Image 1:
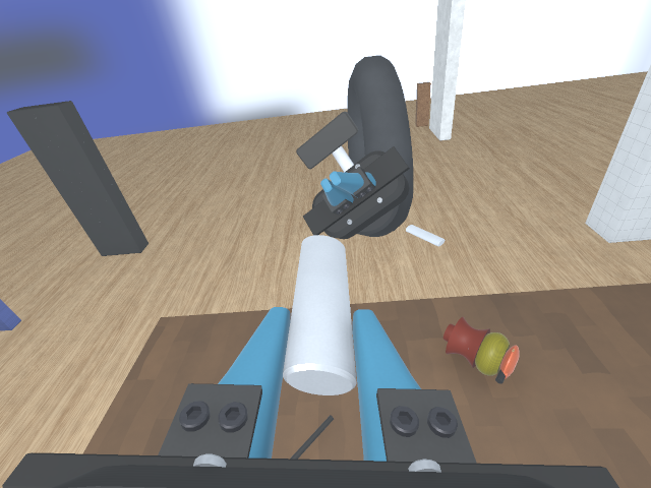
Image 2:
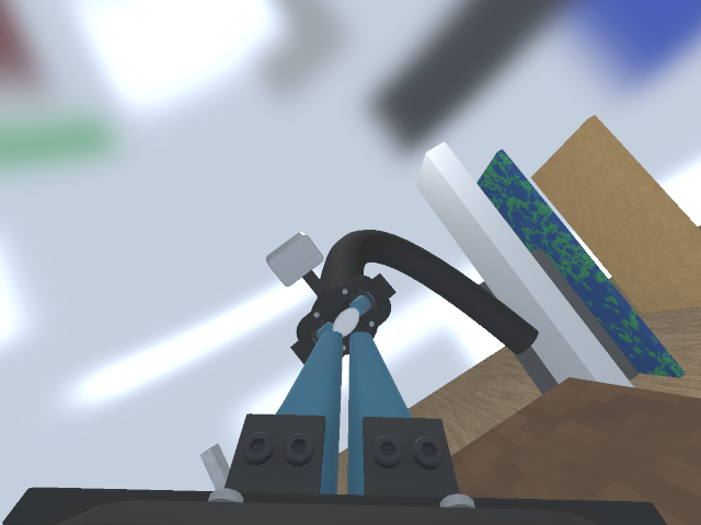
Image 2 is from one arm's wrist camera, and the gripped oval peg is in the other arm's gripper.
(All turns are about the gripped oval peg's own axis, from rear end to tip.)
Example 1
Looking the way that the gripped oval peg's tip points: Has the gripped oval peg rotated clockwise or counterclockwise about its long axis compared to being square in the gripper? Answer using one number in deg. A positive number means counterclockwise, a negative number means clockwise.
-11
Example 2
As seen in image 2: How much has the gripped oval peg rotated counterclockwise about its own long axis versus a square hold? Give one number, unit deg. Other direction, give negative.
11
